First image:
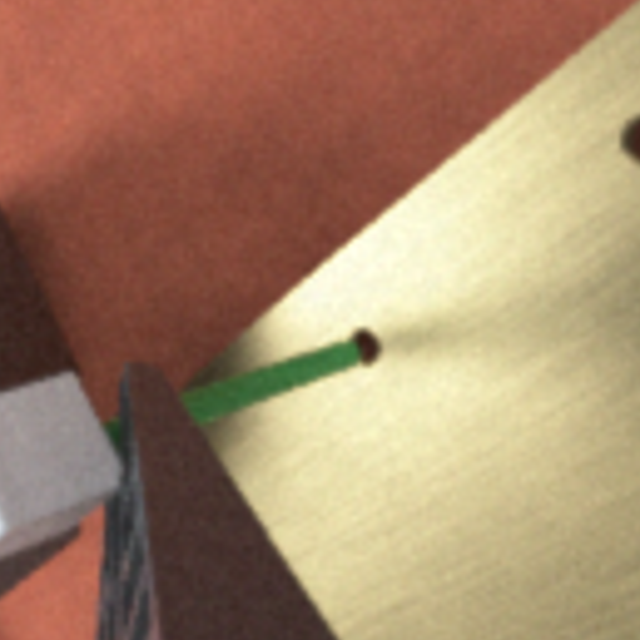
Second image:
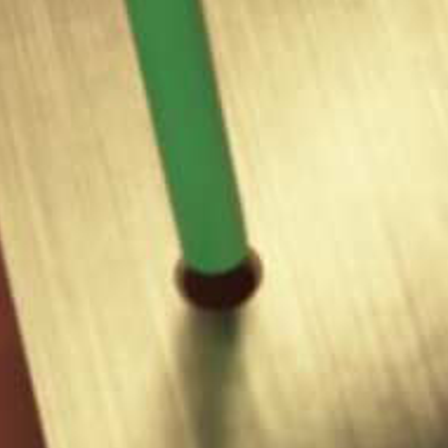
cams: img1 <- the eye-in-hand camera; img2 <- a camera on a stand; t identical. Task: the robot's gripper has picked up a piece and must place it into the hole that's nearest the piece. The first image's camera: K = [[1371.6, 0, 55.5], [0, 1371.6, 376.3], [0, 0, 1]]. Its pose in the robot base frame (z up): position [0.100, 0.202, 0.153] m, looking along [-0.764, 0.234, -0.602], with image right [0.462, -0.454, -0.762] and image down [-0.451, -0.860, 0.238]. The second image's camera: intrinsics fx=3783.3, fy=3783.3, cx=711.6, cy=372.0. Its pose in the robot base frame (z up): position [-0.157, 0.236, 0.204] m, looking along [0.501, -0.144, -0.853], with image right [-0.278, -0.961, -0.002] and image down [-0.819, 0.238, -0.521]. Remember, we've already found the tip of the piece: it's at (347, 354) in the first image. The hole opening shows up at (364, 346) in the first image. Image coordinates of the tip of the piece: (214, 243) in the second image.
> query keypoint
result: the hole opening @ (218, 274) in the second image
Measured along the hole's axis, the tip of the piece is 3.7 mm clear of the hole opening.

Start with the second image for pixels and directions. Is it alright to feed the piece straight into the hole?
Yes. It's lined up and straight, so guide it straight in.
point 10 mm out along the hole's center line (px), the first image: (317, 363)
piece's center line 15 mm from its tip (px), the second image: (184, 102)
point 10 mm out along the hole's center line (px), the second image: (200, 184)
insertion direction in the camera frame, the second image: [0.00, 0.52, 0.85]
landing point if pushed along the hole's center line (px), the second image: (221, 275)
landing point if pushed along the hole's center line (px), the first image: (364, 348)
